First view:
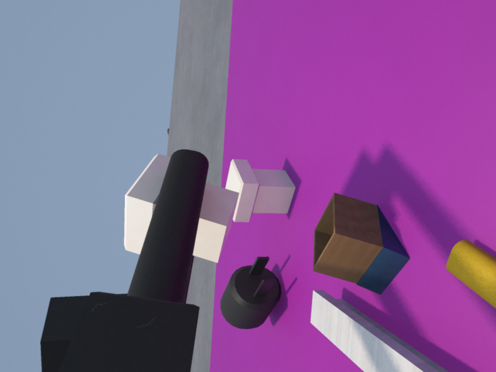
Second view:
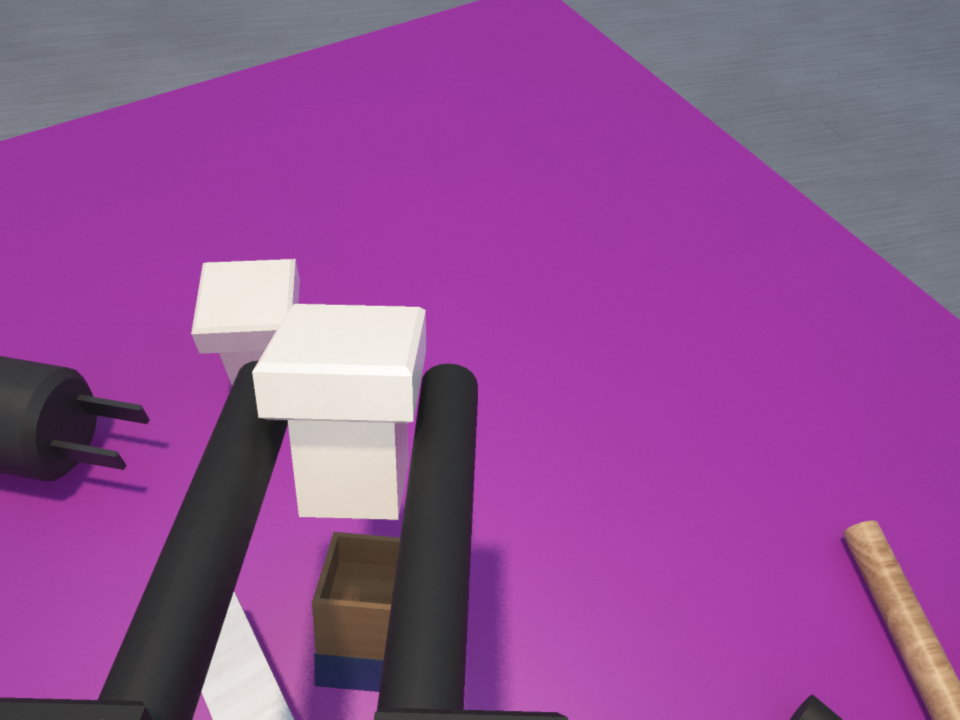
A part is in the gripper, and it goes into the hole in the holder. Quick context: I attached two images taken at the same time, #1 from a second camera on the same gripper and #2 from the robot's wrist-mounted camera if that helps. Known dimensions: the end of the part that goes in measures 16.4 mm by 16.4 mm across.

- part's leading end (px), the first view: (228, 227)
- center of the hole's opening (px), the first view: (323, 231)
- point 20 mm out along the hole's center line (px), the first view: (267, 215)
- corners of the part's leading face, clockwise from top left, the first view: (239, 192), (230, 228), (217, 262), (226, 226)
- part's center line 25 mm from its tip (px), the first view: (154, 204)
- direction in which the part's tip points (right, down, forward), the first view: [0.96, 0.29, -0.04]
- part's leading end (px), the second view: (356, 487)
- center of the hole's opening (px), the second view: (370, 569)
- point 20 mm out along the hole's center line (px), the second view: (368, 496)
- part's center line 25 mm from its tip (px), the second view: (347, 360)
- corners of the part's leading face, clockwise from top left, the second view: (319, 458), (408, 461), (398, 519), (299, 516)
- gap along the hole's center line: 32 mm
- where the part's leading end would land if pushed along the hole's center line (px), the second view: (360, 610)
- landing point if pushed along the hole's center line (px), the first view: (323, 254)
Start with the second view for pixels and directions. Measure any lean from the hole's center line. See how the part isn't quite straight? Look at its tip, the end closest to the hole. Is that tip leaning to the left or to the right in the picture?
Right
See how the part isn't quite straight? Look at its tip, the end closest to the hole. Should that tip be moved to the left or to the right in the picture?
Left
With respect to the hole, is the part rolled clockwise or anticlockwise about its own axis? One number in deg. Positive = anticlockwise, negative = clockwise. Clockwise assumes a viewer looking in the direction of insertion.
2
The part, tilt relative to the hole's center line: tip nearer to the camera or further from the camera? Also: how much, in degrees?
nearer, 4 deg
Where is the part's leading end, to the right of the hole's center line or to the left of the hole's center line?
left
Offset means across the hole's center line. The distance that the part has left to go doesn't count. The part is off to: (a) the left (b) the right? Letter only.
a
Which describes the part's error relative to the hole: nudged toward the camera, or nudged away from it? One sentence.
It's nudged toward the camera.
